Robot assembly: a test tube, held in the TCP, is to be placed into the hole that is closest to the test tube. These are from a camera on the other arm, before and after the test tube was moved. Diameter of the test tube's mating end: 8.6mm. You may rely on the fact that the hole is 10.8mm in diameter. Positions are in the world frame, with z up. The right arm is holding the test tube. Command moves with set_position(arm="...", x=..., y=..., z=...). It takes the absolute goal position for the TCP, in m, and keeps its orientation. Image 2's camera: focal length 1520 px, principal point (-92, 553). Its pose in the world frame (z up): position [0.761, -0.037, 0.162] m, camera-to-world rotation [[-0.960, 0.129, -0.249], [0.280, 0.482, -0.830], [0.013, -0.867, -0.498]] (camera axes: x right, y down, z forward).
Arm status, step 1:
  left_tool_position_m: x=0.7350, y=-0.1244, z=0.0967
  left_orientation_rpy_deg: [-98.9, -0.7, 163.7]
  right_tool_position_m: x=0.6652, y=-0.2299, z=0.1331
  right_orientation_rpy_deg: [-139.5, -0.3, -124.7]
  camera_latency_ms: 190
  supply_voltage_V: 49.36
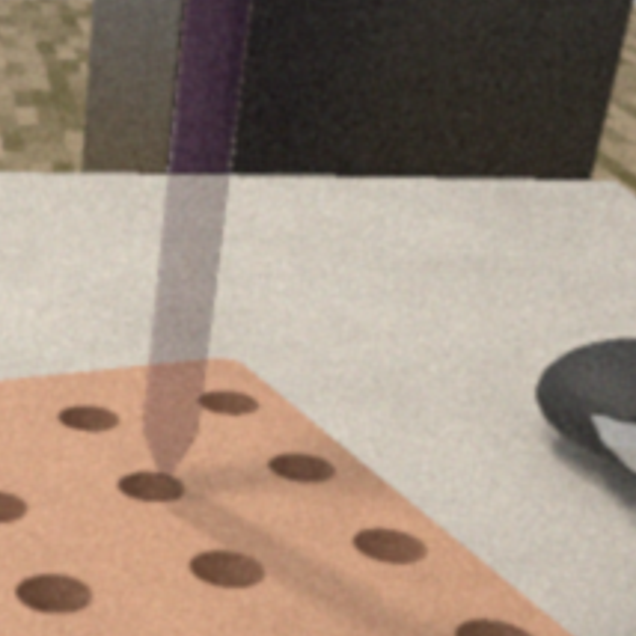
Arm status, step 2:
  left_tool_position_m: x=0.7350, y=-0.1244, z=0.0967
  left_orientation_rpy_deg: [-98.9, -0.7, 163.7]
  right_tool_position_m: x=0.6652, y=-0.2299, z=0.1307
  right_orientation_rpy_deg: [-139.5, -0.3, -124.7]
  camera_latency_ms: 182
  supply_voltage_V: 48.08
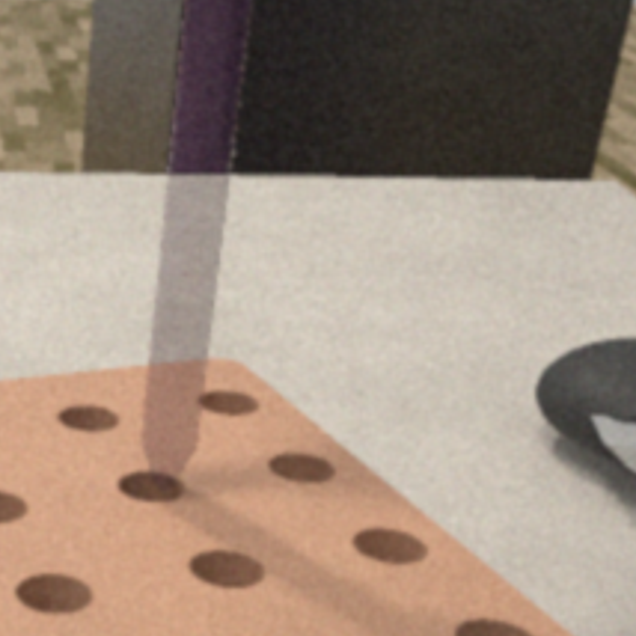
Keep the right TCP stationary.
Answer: set_position(arm="right", x=0.6652, y=-0.2299, z=0.1307)
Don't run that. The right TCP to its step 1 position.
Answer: set_position(arm="right", x=0.6652, y=-0.2299, z=0.1331)
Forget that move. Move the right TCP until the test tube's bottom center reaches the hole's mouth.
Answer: set_position(arm="right", x=0.6668, y=-0.2309, z=0.1305)
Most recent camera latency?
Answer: 182 ms
